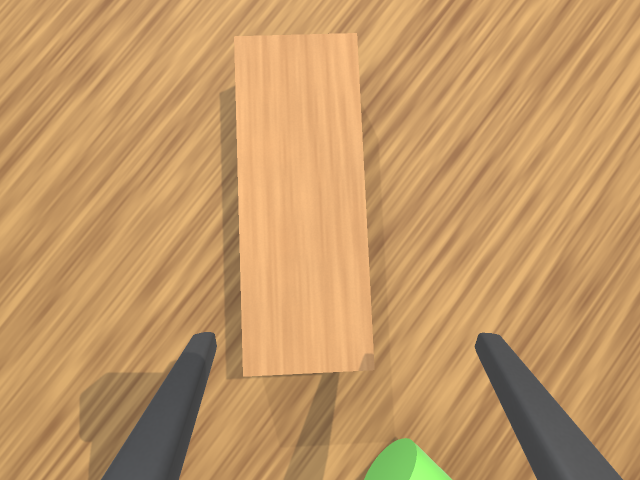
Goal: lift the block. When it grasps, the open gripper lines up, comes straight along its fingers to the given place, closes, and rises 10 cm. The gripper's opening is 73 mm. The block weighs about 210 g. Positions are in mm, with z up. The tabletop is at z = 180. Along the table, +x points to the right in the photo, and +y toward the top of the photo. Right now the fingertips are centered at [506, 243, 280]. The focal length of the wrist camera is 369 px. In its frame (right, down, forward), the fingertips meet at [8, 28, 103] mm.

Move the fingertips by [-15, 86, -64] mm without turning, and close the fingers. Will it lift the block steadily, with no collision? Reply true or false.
true

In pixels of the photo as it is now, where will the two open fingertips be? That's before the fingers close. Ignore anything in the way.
[223, 125] and [379, 127]

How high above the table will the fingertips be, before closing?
36 mm

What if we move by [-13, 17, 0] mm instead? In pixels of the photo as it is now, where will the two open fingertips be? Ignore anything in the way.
[169, 278] and [427, 279]

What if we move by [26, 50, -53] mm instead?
[310, 198] and [477, 199]

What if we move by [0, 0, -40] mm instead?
[242, 320] and [431, 320]
